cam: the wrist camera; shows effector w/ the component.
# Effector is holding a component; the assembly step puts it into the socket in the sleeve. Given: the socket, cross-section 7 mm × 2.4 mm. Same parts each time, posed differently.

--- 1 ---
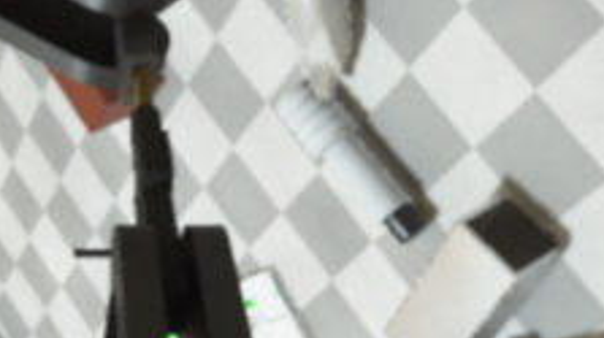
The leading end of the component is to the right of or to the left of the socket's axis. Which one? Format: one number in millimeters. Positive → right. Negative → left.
0.0
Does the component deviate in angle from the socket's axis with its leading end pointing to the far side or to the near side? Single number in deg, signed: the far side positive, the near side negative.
0
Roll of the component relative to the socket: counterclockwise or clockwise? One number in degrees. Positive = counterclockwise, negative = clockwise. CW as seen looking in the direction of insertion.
0
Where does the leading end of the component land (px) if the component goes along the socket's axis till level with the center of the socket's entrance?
[139, 80]

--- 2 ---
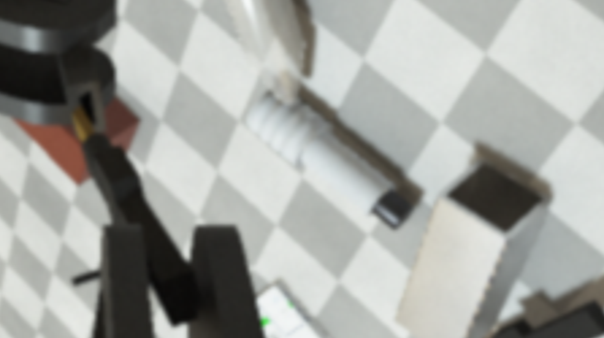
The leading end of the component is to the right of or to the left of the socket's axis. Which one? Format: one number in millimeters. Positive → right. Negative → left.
-1.9
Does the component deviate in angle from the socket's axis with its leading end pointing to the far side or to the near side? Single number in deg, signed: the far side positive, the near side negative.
4
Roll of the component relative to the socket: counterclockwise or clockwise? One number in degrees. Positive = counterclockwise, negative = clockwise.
5
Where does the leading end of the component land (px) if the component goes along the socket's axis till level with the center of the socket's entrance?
[76, 110]

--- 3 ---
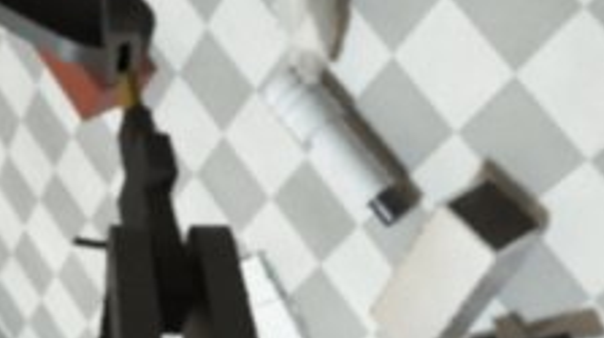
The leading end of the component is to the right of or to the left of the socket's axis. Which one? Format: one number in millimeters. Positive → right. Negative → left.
-0.1
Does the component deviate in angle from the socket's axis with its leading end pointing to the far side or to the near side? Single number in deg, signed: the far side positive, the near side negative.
0
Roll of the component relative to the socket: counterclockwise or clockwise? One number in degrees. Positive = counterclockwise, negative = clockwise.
-13
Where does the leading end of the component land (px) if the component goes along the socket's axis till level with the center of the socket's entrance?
[123, 57]

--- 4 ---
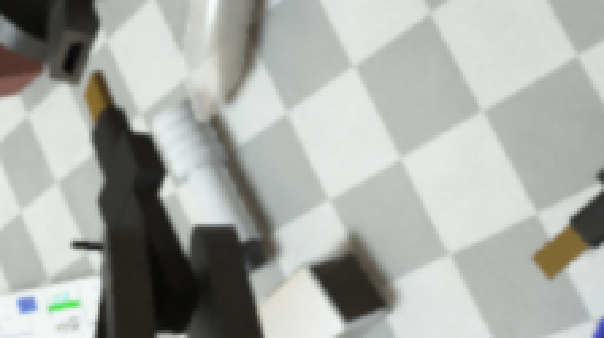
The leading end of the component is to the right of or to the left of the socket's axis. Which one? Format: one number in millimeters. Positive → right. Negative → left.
3.1
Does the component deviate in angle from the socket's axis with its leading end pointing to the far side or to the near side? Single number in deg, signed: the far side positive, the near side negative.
0
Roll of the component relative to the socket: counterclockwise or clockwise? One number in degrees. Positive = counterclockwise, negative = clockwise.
0
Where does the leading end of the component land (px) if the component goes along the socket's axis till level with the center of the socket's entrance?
[91, 71]

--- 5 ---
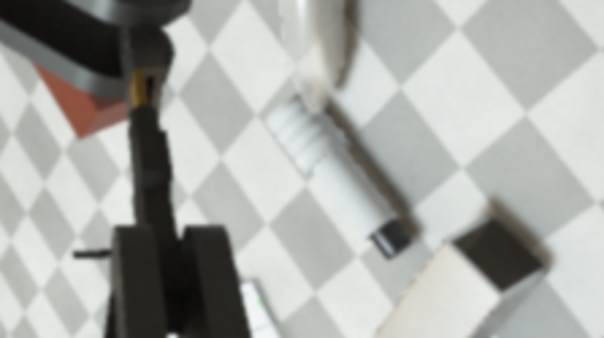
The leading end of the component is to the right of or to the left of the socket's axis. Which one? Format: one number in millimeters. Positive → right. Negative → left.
-1.3
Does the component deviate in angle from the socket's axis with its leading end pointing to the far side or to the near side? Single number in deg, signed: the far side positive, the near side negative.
0
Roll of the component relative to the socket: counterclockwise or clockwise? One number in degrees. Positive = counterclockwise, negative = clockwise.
2
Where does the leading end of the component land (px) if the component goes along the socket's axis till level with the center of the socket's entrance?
[136, 81]

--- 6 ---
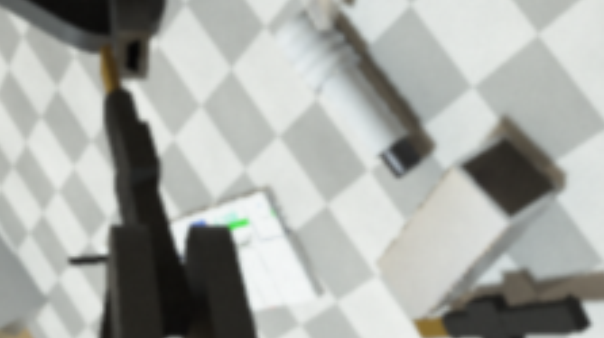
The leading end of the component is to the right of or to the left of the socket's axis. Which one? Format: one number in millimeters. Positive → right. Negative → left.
-4.6
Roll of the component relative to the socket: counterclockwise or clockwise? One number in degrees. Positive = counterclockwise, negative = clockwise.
0
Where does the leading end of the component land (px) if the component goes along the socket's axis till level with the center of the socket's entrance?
[104, 57]
